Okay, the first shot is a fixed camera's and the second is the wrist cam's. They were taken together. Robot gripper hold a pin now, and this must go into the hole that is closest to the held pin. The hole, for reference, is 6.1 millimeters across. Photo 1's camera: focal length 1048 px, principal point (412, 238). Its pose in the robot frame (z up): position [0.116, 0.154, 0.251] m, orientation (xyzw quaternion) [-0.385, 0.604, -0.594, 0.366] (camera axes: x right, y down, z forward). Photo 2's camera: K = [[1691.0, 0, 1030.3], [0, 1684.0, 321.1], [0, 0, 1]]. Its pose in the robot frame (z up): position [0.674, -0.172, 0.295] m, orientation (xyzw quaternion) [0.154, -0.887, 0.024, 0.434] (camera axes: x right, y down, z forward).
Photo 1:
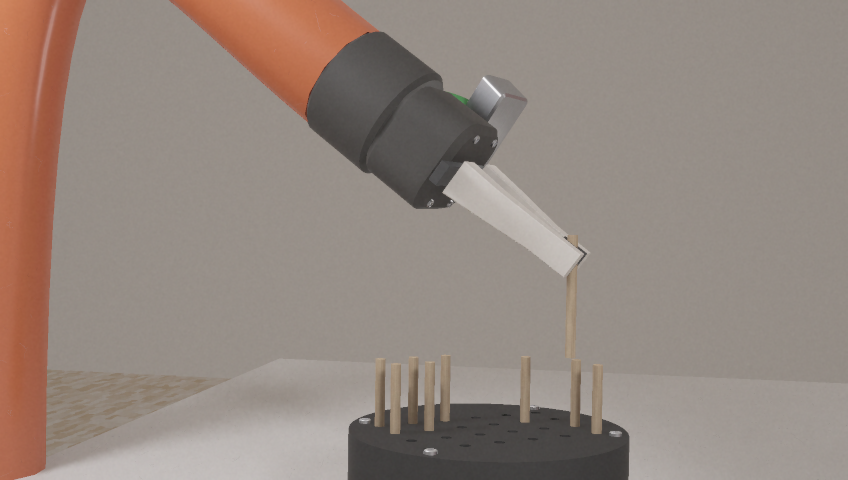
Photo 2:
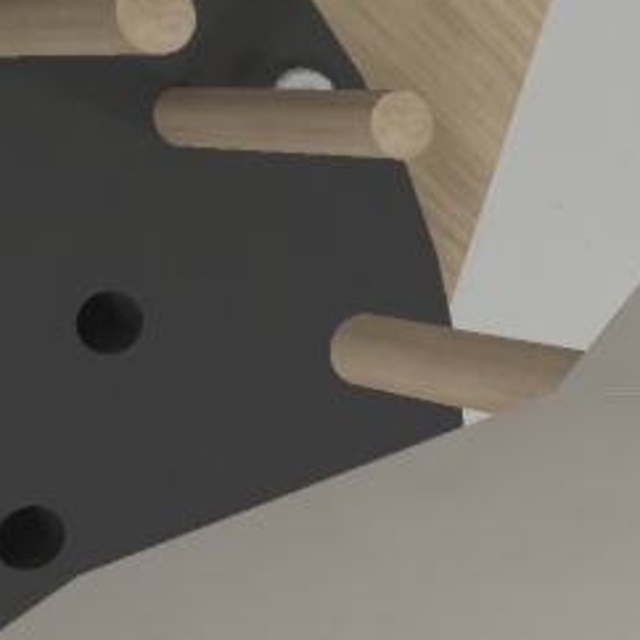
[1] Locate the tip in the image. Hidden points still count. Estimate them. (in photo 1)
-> (570, 357)
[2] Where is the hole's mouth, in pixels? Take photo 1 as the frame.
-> (565, 435)
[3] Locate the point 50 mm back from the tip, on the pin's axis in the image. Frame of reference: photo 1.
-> (572, 267)
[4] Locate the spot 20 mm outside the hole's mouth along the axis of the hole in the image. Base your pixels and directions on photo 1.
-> (565, 400)
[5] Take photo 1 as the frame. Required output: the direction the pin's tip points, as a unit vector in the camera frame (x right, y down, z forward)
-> [-0.02, 1.00, 0.03]
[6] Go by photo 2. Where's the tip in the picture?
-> (364, 349)
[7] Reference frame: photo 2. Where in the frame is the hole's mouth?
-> (110, 322)
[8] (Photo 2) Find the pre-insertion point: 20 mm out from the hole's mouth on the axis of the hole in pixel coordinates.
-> (209, 343)
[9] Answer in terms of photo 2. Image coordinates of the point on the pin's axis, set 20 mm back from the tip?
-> (512, 378)
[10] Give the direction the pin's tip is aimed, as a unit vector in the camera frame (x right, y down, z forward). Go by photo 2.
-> [-0.78, -0.10, 0.62]
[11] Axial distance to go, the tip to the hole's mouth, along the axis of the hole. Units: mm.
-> 43.8 mm
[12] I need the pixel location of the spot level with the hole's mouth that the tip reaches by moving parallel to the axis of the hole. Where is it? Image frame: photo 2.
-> (120, 302)
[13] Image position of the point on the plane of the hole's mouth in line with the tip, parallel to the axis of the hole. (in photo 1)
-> (568, 435)
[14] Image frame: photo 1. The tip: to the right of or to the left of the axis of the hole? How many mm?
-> right, 1.9 mm
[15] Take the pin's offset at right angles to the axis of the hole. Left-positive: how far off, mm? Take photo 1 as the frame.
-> -1.9 mm
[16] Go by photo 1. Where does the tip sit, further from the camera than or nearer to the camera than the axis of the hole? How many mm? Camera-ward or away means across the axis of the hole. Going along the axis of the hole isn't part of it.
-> further, 1.0 mm
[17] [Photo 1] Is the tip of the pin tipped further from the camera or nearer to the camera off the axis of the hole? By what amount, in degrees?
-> 0 deg
